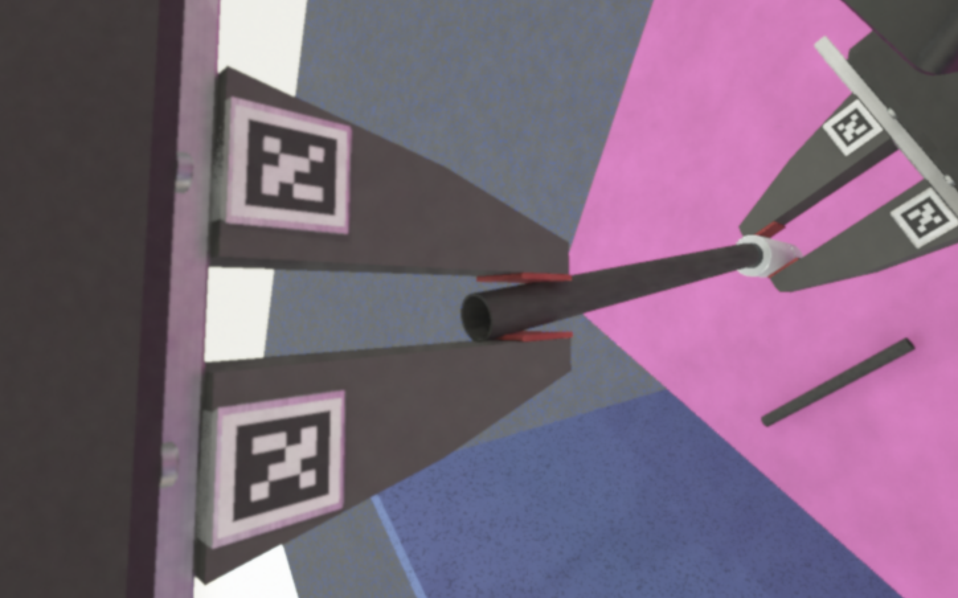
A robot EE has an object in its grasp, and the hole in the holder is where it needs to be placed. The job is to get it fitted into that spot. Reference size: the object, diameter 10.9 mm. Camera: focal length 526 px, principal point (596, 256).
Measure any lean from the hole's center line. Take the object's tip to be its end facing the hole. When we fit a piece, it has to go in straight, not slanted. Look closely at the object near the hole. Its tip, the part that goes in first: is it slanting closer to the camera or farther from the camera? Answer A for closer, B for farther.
B
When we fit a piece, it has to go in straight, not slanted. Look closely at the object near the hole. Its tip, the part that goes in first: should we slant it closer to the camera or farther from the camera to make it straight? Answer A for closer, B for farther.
A
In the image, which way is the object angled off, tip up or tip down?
Tip up
